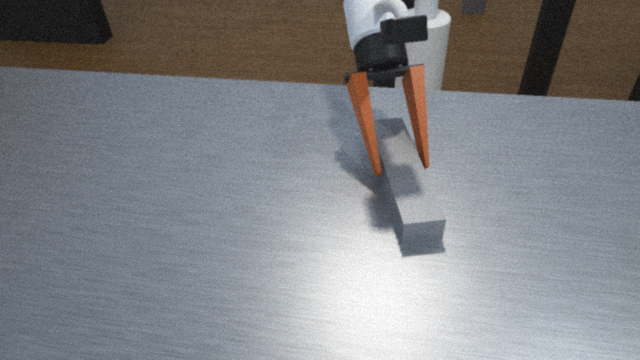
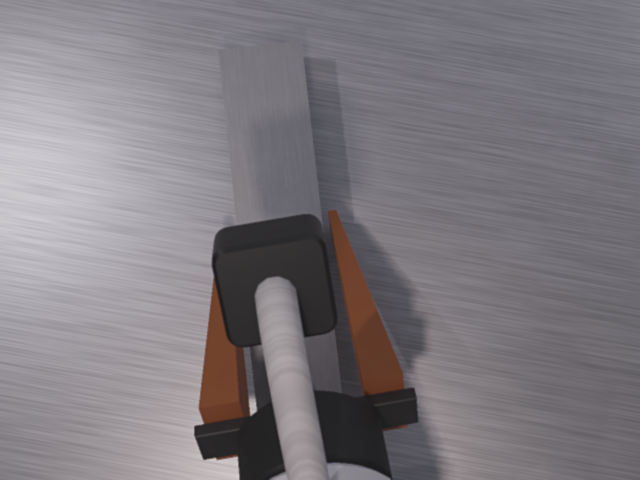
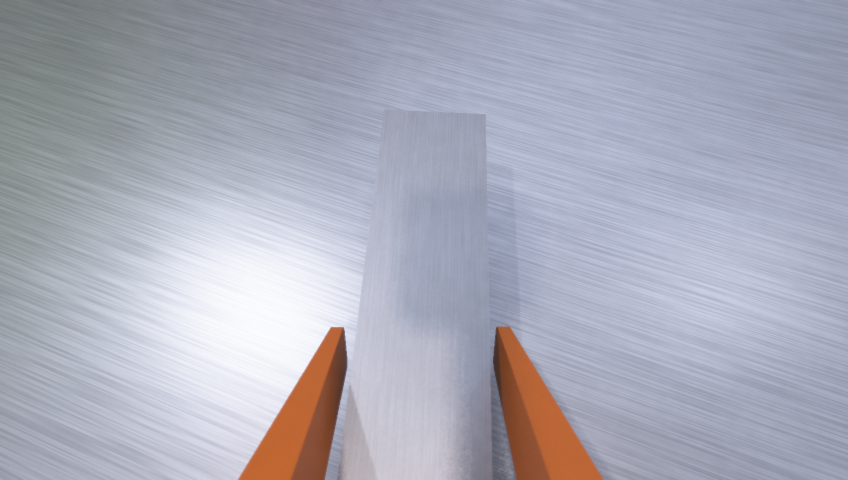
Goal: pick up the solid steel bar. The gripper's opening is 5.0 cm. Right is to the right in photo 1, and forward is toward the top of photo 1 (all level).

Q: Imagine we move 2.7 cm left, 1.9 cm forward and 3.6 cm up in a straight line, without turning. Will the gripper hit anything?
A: Yes.
